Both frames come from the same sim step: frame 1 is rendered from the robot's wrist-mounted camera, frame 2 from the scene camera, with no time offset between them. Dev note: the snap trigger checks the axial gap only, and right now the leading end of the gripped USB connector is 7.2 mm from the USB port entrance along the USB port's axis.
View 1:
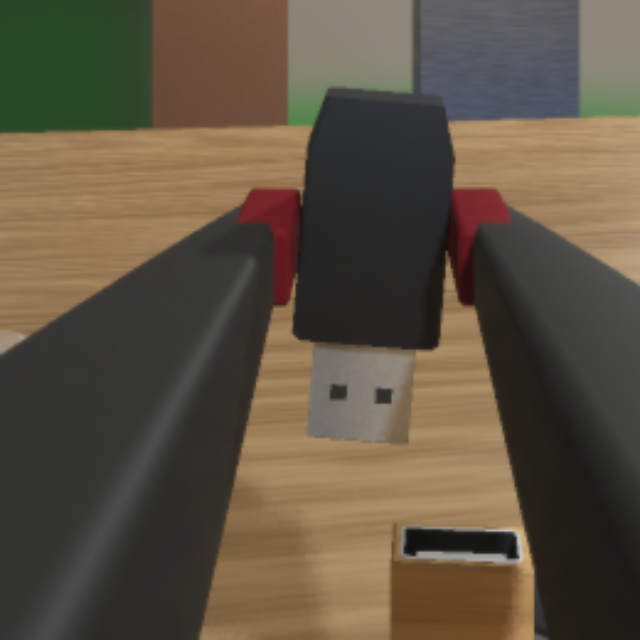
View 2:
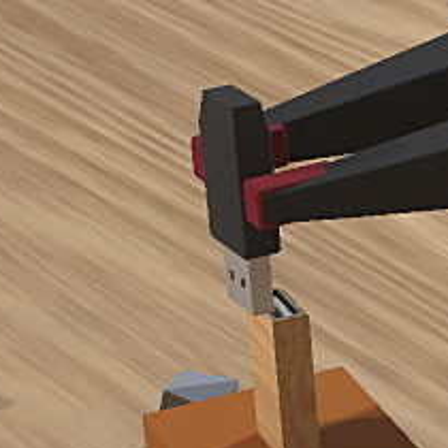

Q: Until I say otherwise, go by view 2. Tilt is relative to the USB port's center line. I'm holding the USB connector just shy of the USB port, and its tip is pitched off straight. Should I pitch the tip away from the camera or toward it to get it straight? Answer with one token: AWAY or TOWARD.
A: AWAY
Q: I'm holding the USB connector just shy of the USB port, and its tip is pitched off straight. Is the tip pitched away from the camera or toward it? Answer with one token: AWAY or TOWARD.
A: TOWARD
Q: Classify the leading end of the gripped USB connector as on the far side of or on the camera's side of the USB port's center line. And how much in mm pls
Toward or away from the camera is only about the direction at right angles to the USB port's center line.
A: 14.3 mm to the camera's side
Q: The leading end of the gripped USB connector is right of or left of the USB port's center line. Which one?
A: Left
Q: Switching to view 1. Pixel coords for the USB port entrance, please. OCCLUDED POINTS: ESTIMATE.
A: (460, 544)
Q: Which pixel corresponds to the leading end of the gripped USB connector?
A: (357, 431)
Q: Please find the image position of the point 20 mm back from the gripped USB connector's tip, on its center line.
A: (371, 266)
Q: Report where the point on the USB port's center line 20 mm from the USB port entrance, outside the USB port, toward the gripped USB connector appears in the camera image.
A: (460, 360)
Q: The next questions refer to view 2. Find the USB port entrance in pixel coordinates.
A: (276, 303)
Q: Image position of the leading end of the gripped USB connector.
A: (251, 304)
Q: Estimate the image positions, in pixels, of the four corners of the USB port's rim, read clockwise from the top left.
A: (253, 294), (276, 288), (299, 313), (276, 318)
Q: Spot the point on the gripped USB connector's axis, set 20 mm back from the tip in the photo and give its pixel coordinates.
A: (241, 203)
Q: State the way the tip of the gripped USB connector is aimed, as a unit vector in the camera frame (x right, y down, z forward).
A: [0.06, 0.89, 0.46]
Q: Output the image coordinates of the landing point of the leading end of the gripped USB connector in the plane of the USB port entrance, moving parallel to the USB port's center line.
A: (254, 339)
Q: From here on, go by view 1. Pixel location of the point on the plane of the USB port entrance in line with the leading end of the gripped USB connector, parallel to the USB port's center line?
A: (357, 491)
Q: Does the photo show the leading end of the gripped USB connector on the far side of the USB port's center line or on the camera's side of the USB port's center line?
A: Far side
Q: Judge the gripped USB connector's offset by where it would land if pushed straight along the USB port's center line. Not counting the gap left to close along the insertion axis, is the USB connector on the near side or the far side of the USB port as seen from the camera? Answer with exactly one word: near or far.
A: far
